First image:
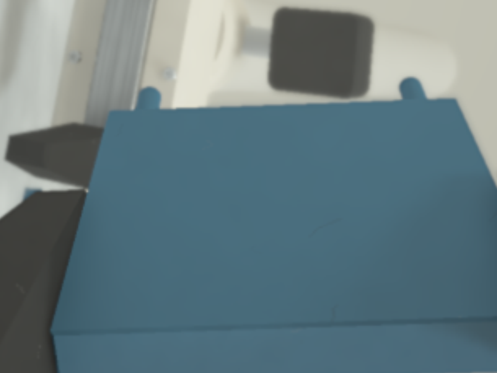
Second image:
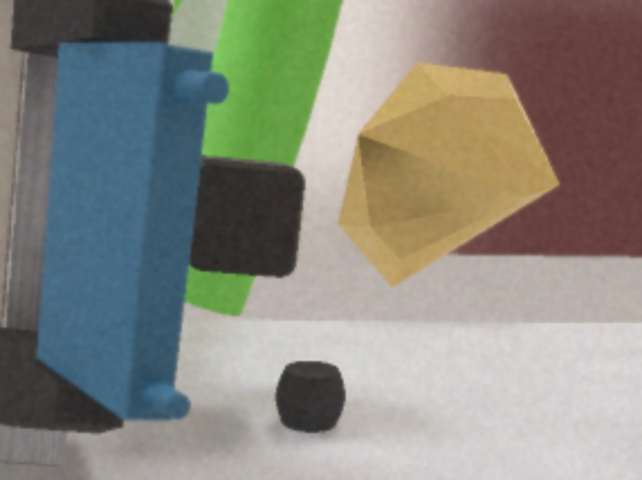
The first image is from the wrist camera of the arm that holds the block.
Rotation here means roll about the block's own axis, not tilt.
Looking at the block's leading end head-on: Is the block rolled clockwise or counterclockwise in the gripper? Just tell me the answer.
counterclockwise
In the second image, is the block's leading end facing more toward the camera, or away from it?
toward
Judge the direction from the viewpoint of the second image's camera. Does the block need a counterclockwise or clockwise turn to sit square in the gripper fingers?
clockwise
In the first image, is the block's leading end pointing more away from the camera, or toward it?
away
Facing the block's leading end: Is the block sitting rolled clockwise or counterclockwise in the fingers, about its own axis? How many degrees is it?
counterclockwise, 1.6 deg
